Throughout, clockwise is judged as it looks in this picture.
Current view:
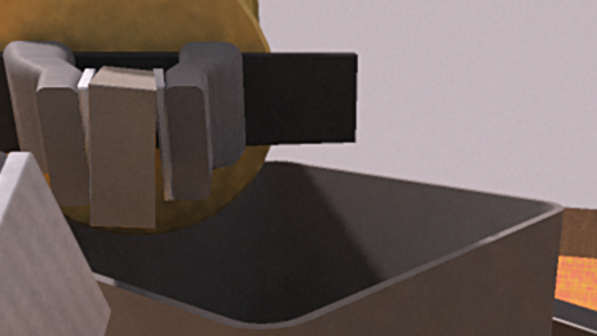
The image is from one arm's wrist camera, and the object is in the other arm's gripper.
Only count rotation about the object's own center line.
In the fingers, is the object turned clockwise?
yes
